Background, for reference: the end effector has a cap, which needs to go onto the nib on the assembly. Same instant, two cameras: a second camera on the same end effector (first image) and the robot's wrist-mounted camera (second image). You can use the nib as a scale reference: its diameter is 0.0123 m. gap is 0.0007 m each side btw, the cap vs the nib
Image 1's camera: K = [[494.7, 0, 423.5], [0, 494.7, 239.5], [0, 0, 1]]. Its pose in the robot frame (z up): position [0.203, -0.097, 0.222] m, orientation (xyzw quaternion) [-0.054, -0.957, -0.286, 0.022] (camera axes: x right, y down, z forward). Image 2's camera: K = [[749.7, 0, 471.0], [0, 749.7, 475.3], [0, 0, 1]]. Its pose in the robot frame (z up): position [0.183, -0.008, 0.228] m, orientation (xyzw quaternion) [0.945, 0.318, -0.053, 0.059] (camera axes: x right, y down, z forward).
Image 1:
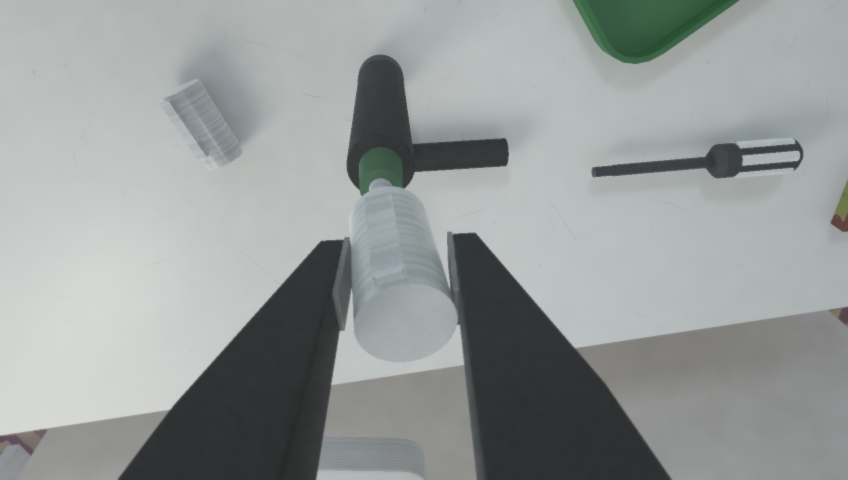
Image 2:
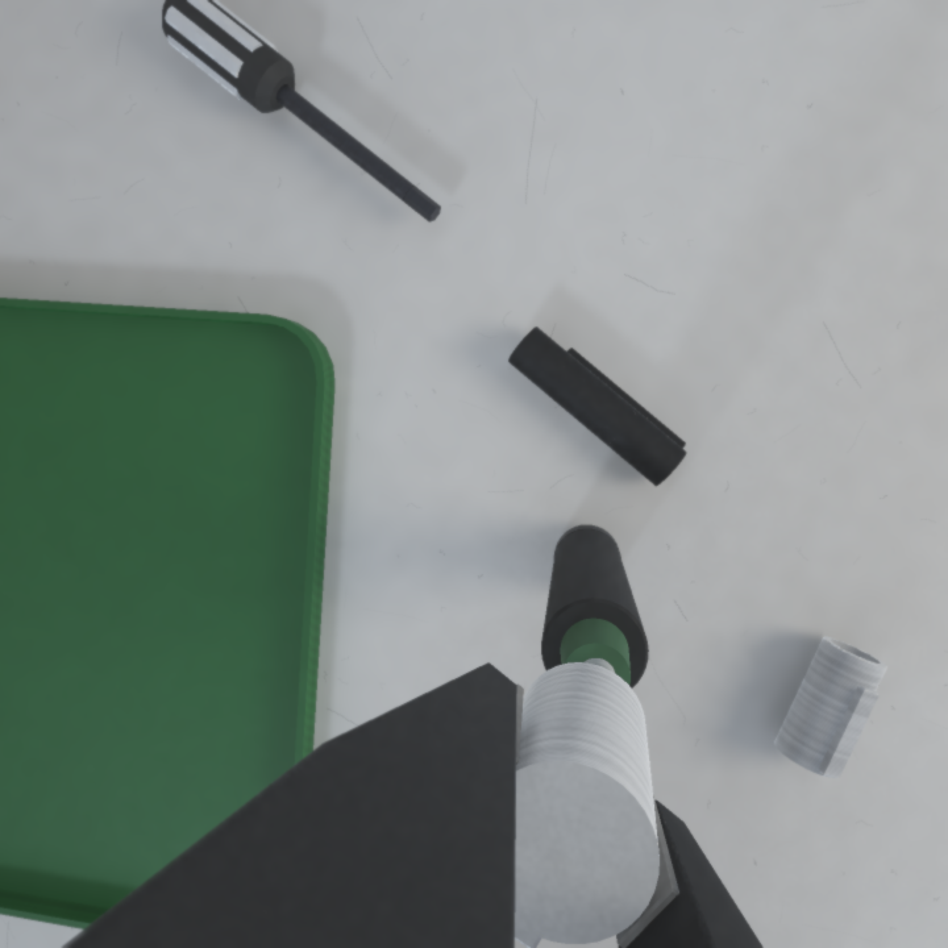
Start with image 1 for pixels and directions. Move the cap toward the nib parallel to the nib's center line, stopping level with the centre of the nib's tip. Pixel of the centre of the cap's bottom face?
(387, 198)
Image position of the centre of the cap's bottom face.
(388, 220)
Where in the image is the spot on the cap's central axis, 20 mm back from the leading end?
(397, 273)
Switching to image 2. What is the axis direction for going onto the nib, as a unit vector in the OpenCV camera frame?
[0.14, -0.08, 0.99]
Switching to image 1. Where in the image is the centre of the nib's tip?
(380, 205)
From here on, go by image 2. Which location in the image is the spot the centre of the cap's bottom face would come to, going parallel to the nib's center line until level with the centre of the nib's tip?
(580, 696)
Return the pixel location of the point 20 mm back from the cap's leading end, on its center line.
(573, 786)
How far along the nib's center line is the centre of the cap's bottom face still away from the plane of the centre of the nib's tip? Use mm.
10.4 mm
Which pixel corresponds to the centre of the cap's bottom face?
(581, 724)
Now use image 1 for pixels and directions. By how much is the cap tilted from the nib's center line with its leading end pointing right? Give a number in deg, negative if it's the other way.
-4
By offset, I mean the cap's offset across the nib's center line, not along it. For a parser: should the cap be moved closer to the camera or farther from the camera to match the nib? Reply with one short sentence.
It should be moved farther from the camera.
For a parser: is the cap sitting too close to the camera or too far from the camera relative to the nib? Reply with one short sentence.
It is too close to the camera.
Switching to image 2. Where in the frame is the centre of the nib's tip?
(597, 695)
